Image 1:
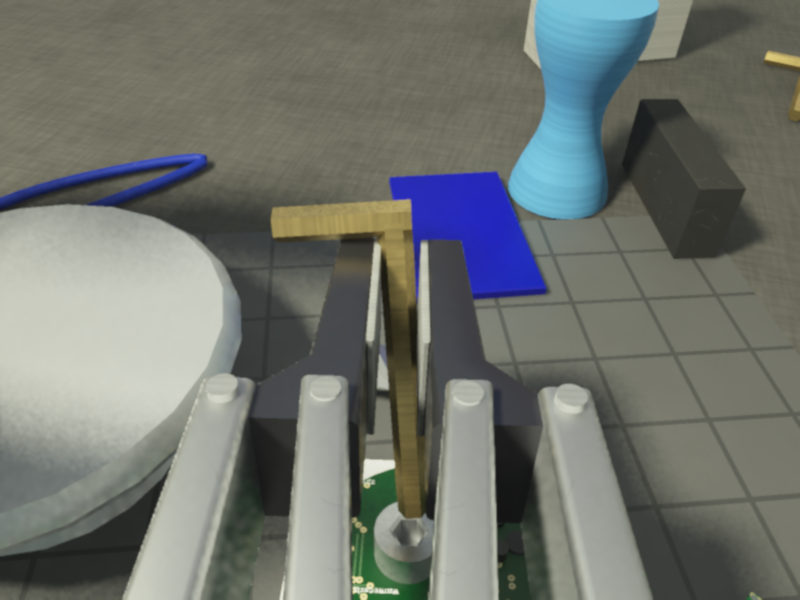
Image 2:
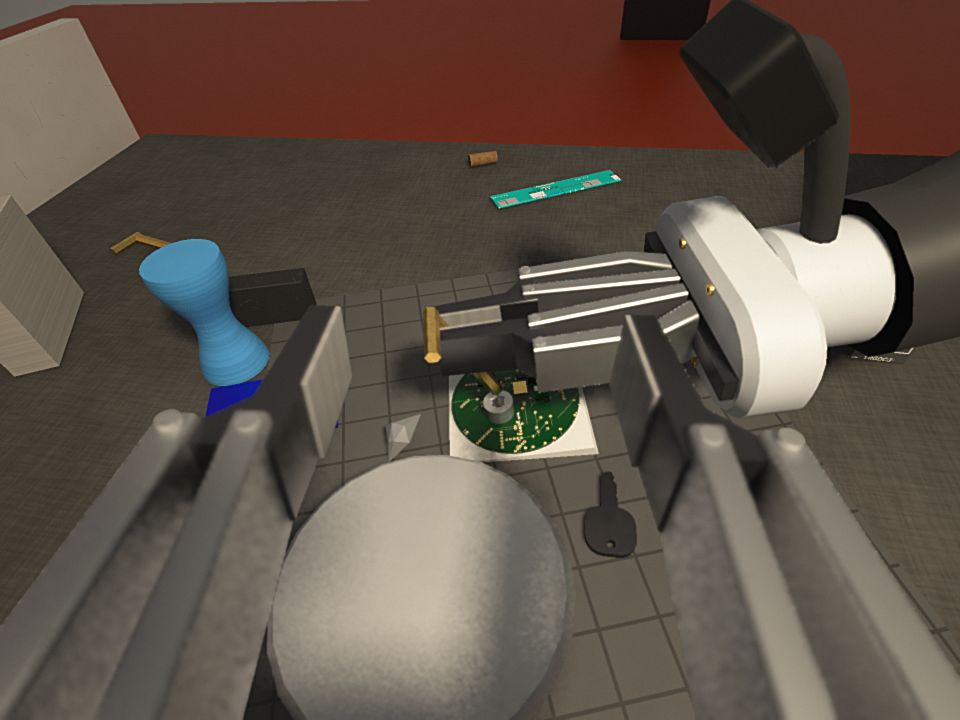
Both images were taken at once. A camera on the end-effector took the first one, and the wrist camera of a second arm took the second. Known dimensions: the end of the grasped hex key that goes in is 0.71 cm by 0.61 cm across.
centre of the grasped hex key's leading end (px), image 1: (413, 511)
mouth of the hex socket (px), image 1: (409, 530)
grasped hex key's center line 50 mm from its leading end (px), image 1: (399, 303)
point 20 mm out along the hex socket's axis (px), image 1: (411, 477)
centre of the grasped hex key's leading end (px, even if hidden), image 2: (497, 390)
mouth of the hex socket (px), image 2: (498, 401)
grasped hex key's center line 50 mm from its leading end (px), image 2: (450, 339)
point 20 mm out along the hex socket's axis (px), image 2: (493, 377)
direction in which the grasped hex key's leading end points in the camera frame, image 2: [0.46, 0.53, 0.71]
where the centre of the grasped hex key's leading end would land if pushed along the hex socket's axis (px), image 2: (498, 400)
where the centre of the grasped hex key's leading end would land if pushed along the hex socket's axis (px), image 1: (412, 532)
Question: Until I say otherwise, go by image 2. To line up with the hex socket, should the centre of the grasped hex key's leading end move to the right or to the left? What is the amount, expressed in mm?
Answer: left, 0.6 mm
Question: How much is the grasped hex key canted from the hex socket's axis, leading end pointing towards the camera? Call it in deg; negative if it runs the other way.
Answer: -5
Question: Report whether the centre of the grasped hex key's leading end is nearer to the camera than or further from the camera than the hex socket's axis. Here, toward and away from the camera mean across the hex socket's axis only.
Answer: further
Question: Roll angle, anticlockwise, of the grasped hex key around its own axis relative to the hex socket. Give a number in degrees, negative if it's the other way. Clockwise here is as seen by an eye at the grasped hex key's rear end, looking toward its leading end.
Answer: 1
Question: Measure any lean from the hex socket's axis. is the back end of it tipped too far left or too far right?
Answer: left
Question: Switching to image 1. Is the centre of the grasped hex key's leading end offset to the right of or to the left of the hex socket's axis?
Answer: right
